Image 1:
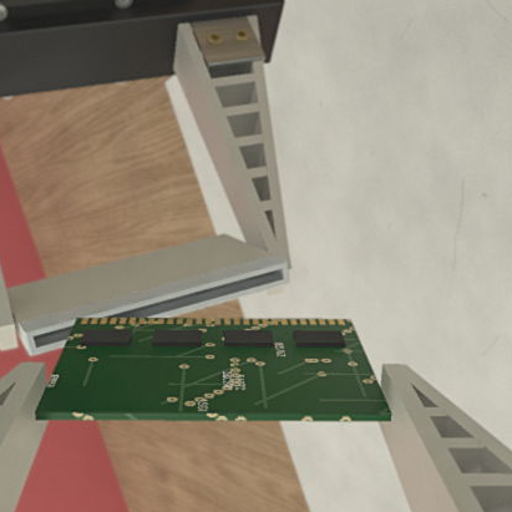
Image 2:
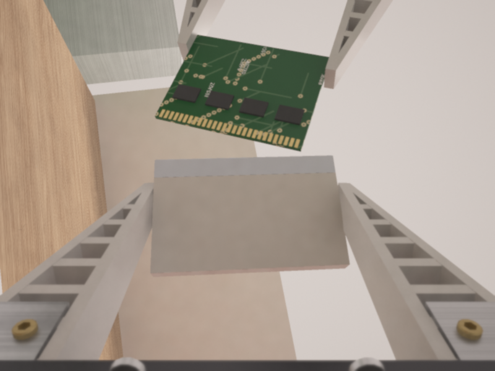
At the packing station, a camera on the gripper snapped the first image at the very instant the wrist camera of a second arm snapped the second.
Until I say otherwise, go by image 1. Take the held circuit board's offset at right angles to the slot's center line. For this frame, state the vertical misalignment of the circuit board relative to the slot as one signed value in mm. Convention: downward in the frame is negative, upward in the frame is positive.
-1 mm
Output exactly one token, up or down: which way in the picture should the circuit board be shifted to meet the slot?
up
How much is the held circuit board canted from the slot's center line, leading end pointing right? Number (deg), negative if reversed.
21.4
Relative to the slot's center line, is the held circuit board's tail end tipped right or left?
Left
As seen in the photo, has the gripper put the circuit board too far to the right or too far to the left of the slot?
It has put it too far to the right.
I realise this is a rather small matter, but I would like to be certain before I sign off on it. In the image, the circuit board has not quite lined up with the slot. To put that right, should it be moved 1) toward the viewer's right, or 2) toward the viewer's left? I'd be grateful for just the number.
2
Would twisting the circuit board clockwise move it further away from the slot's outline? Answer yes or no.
Yes
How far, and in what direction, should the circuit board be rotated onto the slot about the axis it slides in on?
9.2 degrees counterclockwise
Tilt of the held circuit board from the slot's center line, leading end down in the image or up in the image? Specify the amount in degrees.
4.5 deg up
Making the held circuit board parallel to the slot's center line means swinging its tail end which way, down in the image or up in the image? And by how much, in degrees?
4.5 deg up
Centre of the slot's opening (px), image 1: (164, 306)
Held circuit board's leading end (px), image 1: (213, 321)
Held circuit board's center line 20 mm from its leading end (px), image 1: (213, 357)
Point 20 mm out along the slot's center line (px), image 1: (195, 329)
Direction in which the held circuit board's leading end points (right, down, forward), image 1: [0.00, -0.40, 0.92]
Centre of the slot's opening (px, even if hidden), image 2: (244, 160)
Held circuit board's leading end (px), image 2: (224, 133)
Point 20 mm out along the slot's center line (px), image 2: (241, 113)
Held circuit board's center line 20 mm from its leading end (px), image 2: (242, 92)
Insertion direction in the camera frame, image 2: [0.06, 0.91, -0.40]
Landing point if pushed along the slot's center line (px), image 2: (225, 163)
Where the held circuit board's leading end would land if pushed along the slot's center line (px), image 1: (193, 307)
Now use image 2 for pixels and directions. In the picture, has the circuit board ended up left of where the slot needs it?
Yes
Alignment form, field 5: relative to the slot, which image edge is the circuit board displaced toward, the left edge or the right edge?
Left edge
